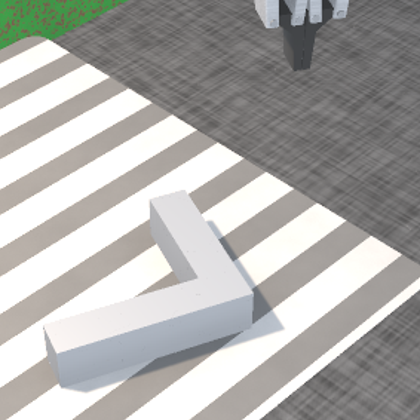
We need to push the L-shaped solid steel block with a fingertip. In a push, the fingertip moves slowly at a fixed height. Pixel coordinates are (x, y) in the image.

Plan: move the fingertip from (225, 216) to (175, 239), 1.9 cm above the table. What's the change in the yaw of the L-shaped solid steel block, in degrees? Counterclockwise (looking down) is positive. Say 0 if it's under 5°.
11
